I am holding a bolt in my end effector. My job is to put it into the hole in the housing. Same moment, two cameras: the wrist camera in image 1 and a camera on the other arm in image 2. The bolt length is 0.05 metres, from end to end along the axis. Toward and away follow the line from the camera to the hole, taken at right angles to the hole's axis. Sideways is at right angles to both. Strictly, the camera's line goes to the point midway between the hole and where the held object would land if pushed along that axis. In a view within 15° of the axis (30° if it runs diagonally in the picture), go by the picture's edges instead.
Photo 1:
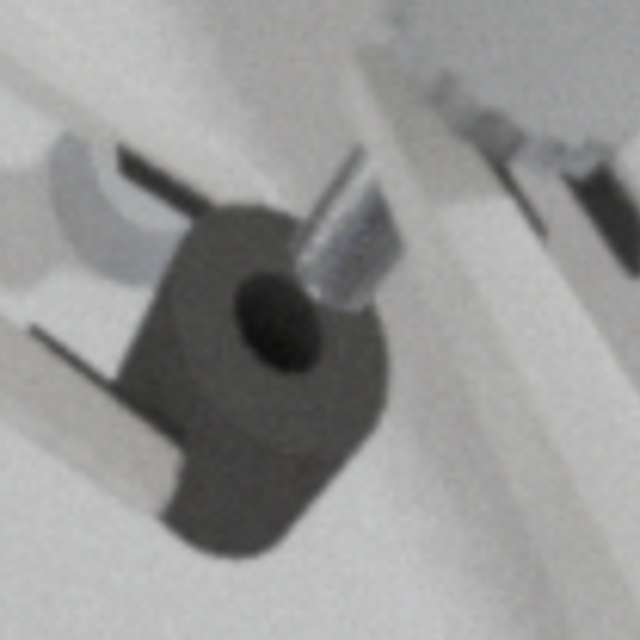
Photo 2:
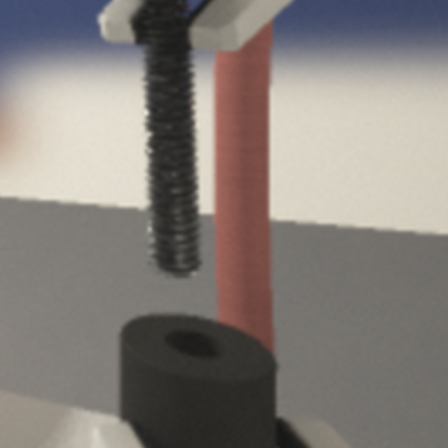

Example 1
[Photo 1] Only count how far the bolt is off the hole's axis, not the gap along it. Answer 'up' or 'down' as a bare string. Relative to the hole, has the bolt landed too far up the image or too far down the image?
up
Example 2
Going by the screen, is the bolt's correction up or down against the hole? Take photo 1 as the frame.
The correction is down on the screen.
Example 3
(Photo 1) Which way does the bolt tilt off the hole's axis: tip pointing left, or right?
Left
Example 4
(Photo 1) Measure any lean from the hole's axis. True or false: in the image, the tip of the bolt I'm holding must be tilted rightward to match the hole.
True
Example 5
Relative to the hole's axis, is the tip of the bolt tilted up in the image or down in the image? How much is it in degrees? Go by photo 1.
0°
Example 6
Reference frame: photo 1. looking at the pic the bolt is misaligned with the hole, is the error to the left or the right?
to the right
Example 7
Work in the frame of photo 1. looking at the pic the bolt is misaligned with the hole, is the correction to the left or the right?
to the left
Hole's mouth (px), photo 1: (278, 322)
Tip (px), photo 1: (331, 264)
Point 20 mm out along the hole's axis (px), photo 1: (329, 243)
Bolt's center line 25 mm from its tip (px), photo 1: (417, 154)
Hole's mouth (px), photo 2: (195, 343)
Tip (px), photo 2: (174, 269)
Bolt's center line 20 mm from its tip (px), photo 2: (170, 146)
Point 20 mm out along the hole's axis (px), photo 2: (196, 221)
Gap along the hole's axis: 12 mm
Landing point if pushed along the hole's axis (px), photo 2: (173, 339)
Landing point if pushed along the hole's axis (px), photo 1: (302, 309)
